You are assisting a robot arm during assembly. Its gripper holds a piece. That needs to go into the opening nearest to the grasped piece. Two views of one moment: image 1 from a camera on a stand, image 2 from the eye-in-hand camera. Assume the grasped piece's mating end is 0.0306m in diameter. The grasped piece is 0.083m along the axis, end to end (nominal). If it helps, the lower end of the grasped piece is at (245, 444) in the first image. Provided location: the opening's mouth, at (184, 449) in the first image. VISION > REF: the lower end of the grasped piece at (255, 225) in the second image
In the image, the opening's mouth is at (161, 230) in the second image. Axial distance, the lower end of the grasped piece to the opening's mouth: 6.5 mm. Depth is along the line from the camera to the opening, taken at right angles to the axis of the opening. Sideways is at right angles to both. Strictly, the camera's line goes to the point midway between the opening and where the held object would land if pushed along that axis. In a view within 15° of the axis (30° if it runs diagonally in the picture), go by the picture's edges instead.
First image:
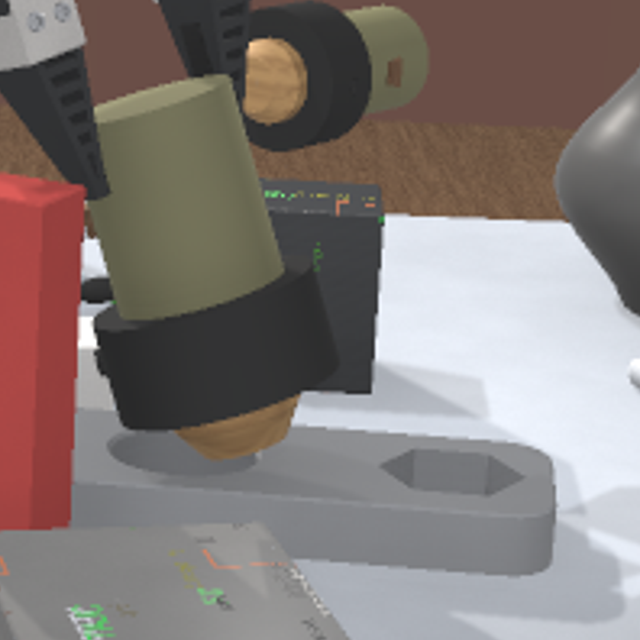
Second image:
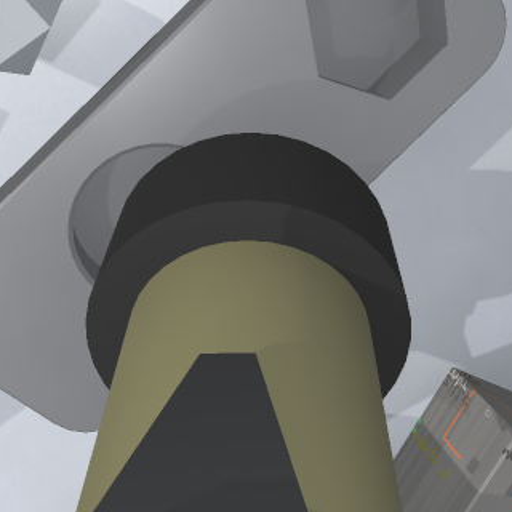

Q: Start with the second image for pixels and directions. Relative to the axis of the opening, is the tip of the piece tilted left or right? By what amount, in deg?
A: right, 19°
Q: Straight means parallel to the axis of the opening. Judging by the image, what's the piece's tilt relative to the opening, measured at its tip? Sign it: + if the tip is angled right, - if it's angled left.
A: 19°
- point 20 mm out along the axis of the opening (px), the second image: (175, 267)
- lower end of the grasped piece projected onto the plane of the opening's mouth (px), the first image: (244, 470)
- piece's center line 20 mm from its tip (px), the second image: (253, 281)
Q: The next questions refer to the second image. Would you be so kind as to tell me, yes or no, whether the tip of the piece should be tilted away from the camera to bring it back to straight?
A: Yes
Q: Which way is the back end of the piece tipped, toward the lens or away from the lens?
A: Away from the lens
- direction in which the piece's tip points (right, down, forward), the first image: [0.28, 0.95, 0.17]
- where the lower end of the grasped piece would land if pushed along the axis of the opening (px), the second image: (248, 215)
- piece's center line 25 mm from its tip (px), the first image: (216, 342)
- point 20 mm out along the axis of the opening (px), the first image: (188, 369)
